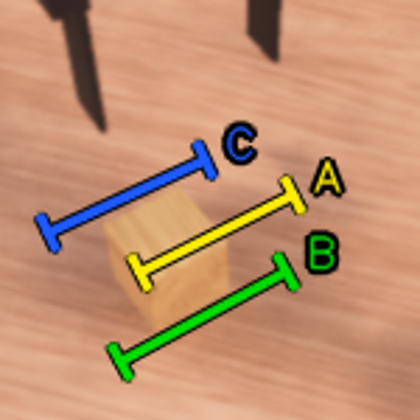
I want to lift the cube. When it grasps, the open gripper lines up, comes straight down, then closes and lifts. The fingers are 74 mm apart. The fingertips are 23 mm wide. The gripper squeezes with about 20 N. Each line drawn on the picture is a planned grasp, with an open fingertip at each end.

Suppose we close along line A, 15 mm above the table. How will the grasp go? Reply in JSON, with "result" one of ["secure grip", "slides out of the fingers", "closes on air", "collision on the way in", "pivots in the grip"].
{"result": "collision on the way in"}
